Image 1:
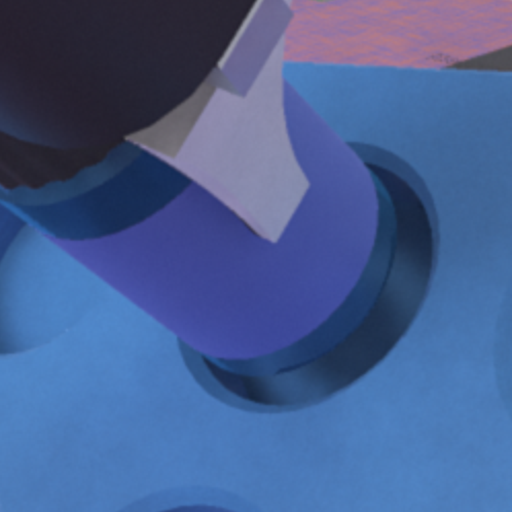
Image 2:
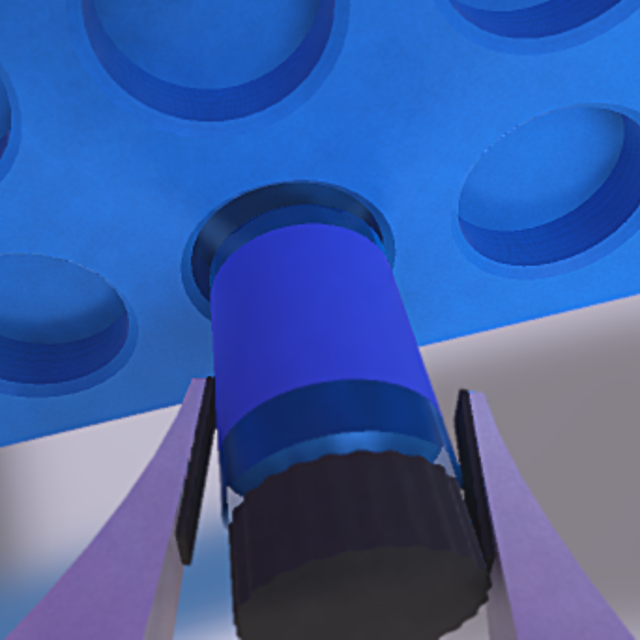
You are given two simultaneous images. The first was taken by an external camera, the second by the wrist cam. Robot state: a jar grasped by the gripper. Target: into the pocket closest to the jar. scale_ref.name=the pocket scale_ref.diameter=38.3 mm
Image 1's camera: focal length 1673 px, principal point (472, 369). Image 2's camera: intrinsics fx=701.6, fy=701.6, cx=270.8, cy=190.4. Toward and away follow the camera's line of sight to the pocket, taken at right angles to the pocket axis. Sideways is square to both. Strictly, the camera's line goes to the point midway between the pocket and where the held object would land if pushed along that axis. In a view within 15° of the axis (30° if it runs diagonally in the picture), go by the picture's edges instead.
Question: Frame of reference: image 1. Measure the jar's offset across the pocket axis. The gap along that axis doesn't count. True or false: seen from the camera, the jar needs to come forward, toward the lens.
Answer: True
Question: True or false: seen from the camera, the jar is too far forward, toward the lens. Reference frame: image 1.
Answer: False
